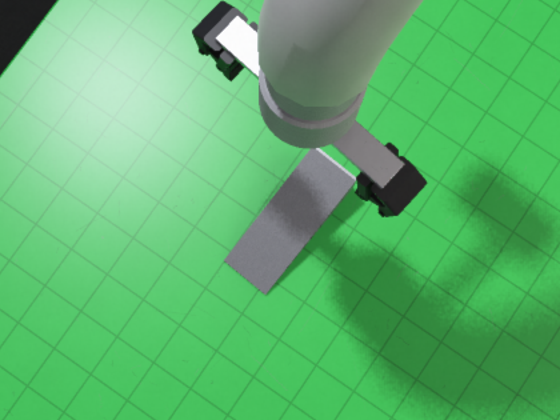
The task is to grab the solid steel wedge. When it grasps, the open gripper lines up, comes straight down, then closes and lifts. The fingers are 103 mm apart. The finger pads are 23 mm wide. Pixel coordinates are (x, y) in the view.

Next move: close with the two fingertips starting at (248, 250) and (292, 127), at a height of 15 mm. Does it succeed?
No
